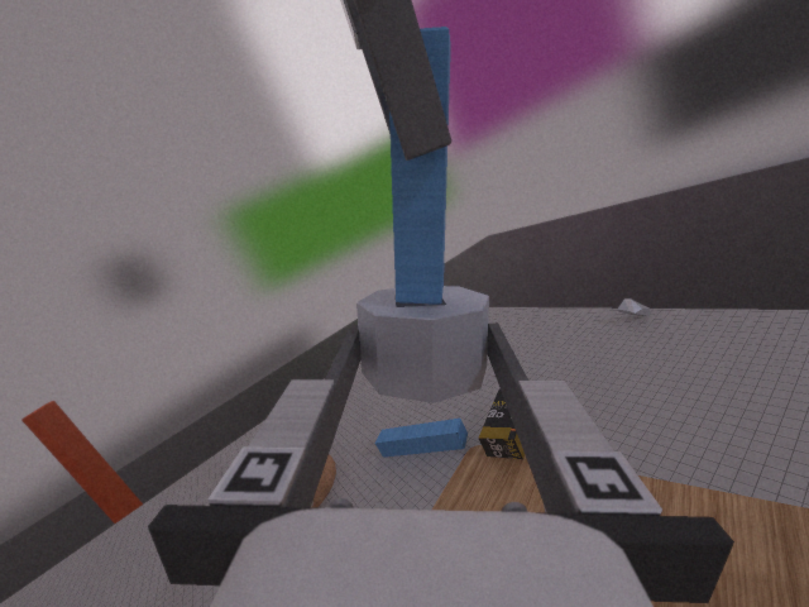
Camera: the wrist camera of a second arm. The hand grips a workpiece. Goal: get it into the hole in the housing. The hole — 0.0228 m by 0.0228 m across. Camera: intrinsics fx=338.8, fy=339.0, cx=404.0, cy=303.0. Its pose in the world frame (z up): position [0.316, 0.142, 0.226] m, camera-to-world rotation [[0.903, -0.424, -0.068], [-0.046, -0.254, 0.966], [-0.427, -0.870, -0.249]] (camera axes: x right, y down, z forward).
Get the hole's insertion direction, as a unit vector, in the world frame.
[-0.40, 0.01, -0.92]
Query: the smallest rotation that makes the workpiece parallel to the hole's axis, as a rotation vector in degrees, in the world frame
[-9, 0, 4]
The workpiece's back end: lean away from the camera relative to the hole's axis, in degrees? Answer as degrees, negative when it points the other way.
-9
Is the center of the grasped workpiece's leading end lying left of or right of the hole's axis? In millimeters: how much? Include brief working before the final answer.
Tip at [420, 295], hole at [419, 299]
Gap along the axis ≈ 3.4 mm
Pushed straight in, it lands at [420, 302]
Its miss has a component of 1.7 px right
Scale that way ≈ 2.12 px/mm
Offset = 1.7 / 2.12 = 0.8 mm
Final answer: Right, 0.8 mm
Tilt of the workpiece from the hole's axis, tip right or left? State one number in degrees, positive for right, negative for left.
-1
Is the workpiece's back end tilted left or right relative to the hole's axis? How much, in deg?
Right, 1°
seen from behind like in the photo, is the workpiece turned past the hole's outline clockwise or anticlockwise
clockwise
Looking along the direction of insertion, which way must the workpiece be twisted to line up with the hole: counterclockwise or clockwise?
counterclockwise
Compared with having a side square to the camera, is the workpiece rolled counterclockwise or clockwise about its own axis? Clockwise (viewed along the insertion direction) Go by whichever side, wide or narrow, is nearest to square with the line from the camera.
Clockwise
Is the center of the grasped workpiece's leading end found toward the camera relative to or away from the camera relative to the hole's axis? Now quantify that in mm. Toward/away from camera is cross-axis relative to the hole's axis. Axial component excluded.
Can't tell exactly from this view: probably between 12.0 mm toward and 2.0 mm toward. A closer look or another angle would help.
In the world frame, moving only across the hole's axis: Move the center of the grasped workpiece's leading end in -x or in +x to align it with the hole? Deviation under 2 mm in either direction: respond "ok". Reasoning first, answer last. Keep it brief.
Move right ≈ -0.8 mm, along [0.91, -0.08, -0.39]
Move away from the camera ≈ 4.9 mm, along [0.08, 1.00, -0.03]
x: -0.8 × 0.91 + 4.9 × 0.08 = -0.3 mm
Final answer: ok
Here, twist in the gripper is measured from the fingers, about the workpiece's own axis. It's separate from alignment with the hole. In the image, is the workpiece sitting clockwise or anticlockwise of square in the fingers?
clockwise
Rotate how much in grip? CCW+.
+12°
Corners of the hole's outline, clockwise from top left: [394, 295], [439, 293], [446, 304], [396, 307]
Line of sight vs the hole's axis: 75°
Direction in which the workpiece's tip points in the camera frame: [0.02, 0.91, 0.42]
